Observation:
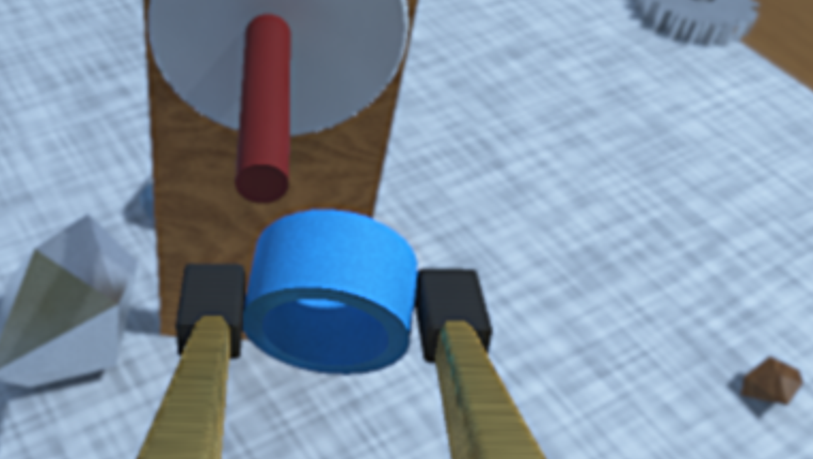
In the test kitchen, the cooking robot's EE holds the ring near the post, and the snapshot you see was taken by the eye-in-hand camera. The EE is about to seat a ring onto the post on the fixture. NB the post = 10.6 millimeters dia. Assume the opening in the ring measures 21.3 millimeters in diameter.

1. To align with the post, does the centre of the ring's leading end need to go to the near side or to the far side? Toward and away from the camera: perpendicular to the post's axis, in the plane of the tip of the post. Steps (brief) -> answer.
Leading end at (336, 259), post at (262, 184)
Gap along the axis ≈ 22.8 mm
Pushed straight on, it lands at (333, 171)
Its miss has a component of 12.8 px to the near side
Scale that way ≈ 3.85 px/mm
Offset = 12.8 / 3.85 = 3.3 mm
Answer: far side
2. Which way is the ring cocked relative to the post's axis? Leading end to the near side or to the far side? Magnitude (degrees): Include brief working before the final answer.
If it were straight, the ring would be seen about 48° from end-on
It's seen about 55° from end-on
Its tail end leans 55 - 48 = 7° to the far side, so its leading end points to the near side
Answer: near side, 7°
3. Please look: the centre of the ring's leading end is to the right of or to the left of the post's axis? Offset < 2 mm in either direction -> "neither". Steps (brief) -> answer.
Leading end at (336, 259), post at (262, 184)
Gap along the axis ≈ 22.8 mm
Pushed straight on, it lands at (333, 171)
Its miss has a component of 71.2 px right
Scale that way ≈ 5.19 px/mm
Offset = 71.2 / 5.19 = 13.7 mm
Answer: right
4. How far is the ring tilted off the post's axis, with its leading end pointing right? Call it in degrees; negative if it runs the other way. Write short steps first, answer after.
Leading end at (336, 259)
10 mm back along its center line: (328, 307)
If it were straight, that would be at (337, 303)
The difference has a component of 8.6 px left
At about 5.92 px/mm, that's 8.6 / 5.92 = 1.5 mm
Its tail end leans asin(1.5 / 10) = 9° that way, so its leading end points right
Answer: 9
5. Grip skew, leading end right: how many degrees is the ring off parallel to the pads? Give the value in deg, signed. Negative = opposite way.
8
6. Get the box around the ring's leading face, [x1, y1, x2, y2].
[257, 209, 417, 303]
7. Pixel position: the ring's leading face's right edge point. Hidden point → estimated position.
(417, 269)
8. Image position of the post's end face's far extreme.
(262, 204)
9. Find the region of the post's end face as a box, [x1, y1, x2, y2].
[235, 163, 289, 203]
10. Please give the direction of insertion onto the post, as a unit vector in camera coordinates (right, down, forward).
[0.02, -0.77, 0.64]
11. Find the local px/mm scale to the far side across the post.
3.8
